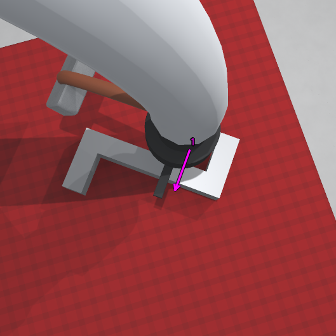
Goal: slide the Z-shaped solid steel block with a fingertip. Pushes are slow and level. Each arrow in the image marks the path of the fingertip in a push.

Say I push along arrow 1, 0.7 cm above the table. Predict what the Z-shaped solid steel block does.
It slides, and turns clockwise by about 20° (seen from above).
